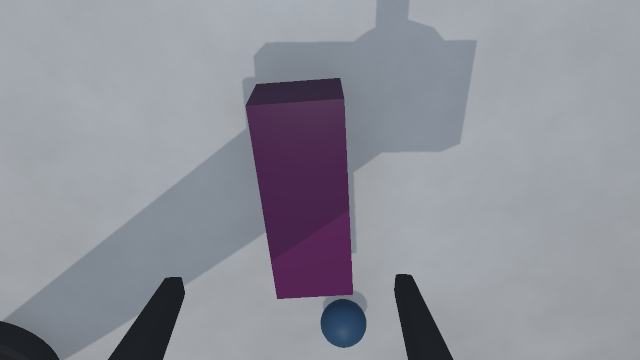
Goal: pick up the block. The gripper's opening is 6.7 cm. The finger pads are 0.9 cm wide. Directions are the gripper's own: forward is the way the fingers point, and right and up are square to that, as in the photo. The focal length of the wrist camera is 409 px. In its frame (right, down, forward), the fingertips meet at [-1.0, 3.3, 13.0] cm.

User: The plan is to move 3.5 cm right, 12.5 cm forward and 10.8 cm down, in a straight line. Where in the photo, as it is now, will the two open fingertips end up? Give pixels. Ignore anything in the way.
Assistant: [308, 278] and [402, 276]

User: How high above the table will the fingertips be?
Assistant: -0.5 cm

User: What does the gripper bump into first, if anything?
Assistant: The block

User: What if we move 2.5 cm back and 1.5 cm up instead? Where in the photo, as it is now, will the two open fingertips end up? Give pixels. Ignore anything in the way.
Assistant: [143, 310] and [416, 307]

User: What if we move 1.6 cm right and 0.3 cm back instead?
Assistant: [233, 291] and [449, 289]

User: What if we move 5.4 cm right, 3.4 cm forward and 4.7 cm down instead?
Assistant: [344, 310] and [495, 308]

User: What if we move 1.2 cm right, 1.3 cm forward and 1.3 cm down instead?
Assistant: [234, 288] and [420, 286]
